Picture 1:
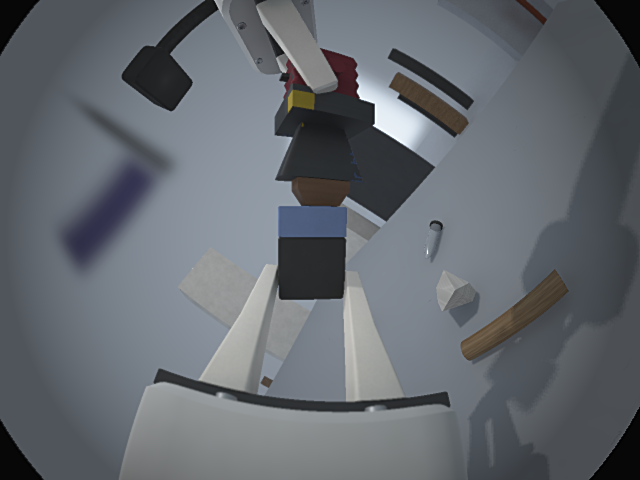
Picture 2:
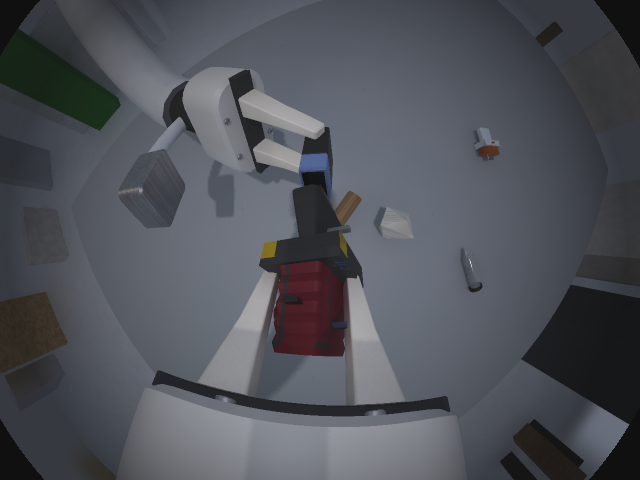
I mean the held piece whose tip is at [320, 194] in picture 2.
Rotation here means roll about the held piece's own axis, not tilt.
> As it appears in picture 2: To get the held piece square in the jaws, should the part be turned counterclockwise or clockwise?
clockwise

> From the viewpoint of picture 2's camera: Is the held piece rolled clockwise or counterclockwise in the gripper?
counterclockwise
